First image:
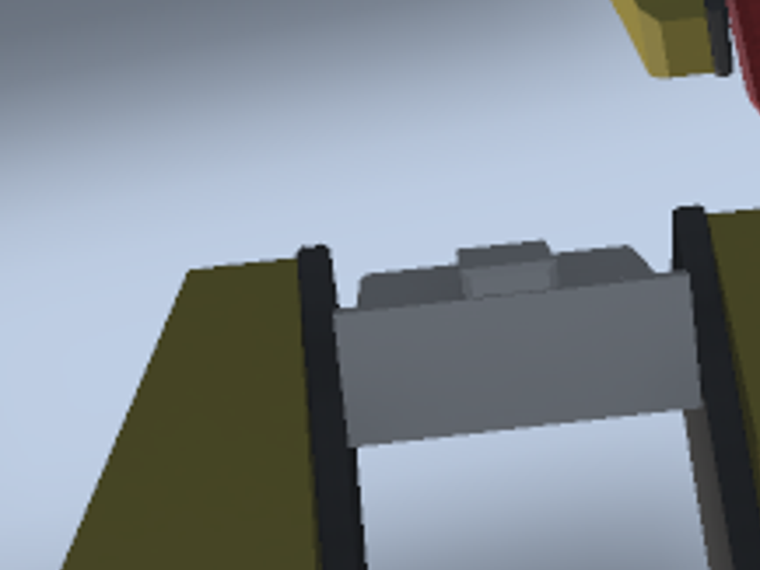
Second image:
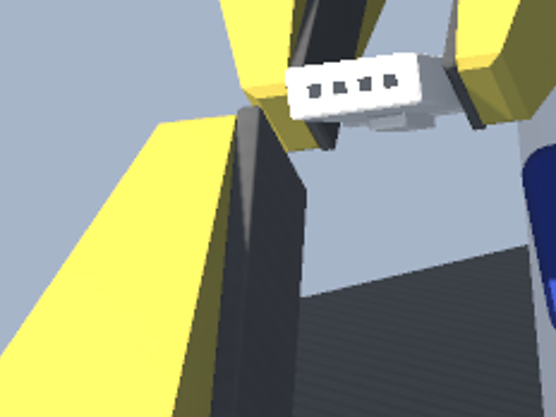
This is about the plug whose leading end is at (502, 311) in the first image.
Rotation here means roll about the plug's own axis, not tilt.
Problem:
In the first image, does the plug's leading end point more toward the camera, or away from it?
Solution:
away
